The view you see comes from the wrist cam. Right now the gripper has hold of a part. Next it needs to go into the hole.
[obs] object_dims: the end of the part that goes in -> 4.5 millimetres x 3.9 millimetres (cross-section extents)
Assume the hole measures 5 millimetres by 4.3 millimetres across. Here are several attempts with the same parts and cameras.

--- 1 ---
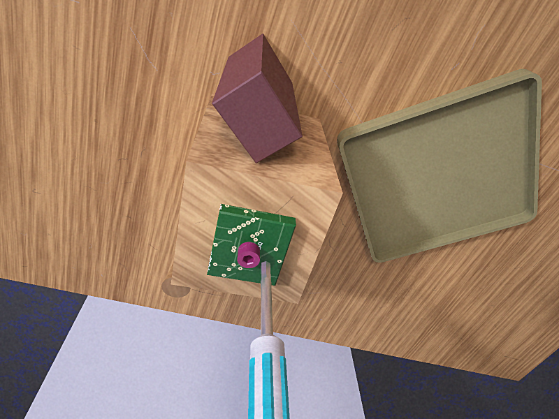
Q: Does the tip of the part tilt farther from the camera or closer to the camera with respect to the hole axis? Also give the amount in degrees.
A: closer, 2°
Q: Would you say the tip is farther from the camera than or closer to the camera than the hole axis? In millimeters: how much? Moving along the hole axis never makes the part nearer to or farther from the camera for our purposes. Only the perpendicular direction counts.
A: farther, 2 mm
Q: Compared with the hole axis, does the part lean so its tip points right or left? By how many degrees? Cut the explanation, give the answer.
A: left, 1°
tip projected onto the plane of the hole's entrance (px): (265, 263)

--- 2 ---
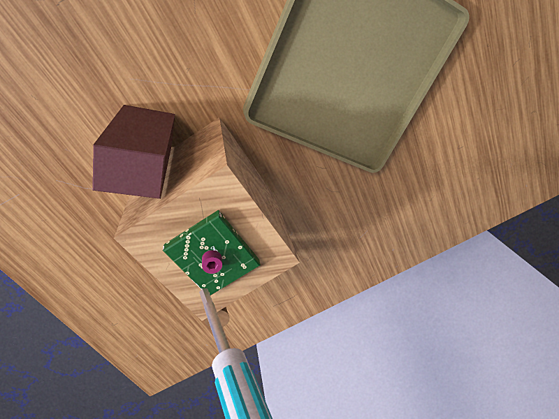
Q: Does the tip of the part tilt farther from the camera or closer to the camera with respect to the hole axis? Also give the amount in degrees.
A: farther, 1°
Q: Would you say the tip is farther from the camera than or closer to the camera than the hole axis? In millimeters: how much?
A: closer, 1 mm
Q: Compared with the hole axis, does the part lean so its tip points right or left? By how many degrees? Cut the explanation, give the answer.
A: left, 12°
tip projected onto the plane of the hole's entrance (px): (203, 264)

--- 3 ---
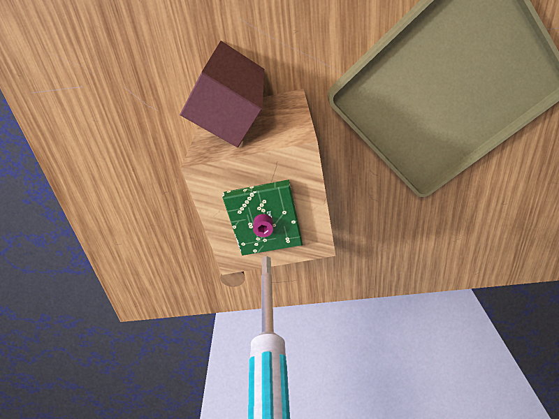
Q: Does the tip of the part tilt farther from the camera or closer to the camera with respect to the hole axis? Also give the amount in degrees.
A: closer, 6°
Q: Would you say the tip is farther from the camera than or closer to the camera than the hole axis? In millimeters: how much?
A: closer, 3 mm
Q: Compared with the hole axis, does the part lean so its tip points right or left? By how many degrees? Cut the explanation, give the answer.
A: left, 1°
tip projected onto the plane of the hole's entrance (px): (266, 224)

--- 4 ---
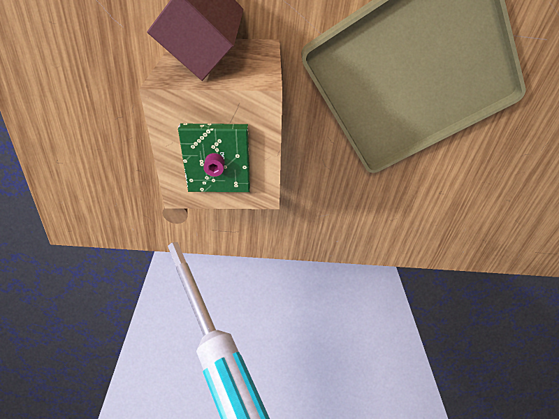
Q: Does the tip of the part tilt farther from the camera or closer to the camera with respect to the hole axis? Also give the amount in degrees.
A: closer, 8°
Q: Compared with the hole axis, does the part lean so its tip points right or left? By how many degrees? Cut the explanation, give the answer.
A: left, 31°
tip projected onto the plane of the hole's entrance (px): (196, 163)

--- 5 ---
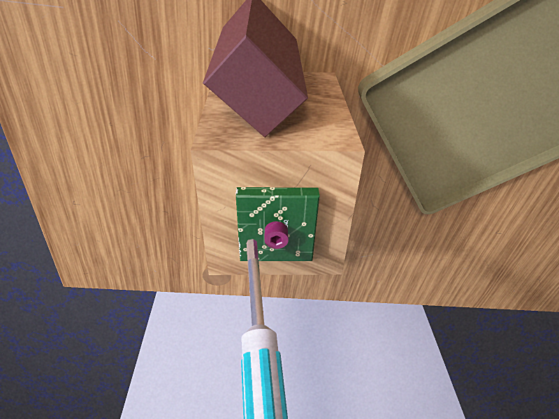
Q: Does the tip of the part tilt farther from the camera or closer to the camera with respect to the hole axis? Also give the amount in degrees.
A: closer, 9°
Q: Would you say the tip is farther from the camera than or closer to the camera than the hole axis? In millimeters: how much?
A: 0 mm
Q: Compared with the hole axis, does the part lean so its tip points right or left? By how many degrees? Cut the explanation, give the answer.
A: left, 6°
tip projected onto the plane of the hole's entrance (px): (251, 240)

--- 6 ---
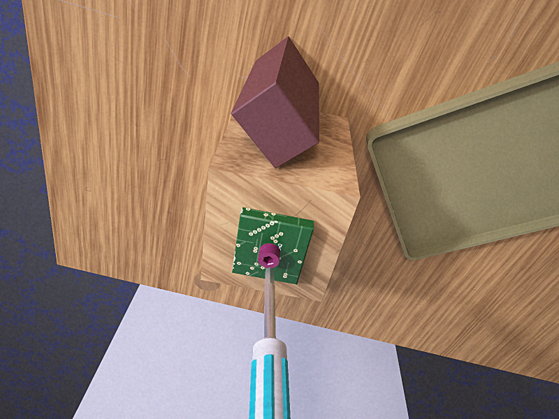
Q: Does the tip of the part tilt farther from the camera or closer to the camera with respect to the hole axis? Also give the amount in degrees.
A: farther, 3°
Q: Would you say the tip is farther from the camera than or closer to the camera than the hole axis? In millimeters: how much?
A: 0 mm
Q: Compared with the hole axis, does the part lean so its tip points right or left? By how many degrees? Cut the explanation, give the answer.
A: left, 6°
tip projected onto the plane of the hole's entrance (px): (270, 261)

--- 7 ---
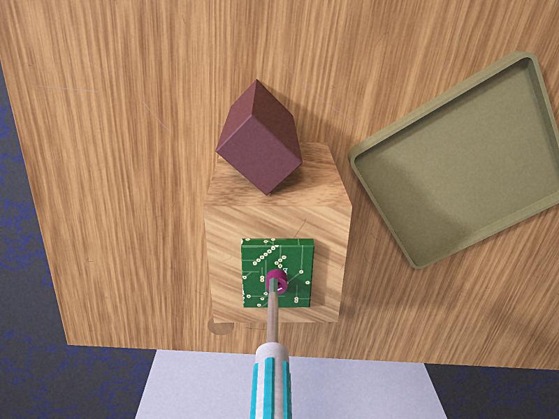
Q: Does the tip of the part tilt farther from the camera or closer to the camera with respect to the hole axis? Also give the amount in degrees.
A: 0°
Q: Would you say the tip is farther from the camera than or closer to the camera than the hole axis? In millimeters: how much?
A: closer, 4 mm
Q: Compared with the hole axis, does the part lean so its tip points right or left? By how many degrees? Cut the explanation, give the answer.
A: right, 1°
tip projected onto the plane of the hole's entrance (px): (273, 280)

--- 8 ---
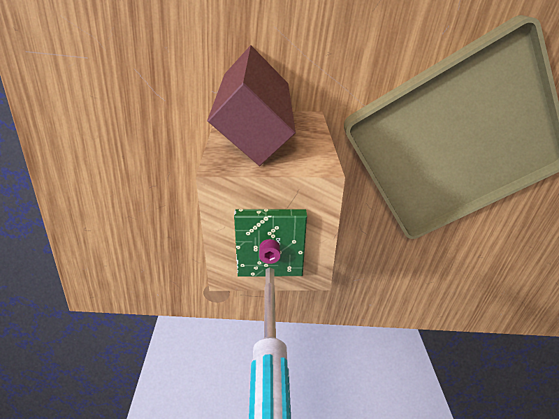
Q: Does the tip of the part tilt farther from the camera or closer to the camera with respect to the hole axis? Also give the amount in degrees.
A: 0°
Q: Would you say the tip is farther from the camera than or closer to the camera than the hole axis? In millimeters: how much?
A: 0 mm
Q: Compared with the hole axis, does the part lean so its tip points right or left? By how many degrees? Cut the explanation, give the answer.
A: 0°
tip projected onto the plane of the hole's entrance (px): (269, 255)
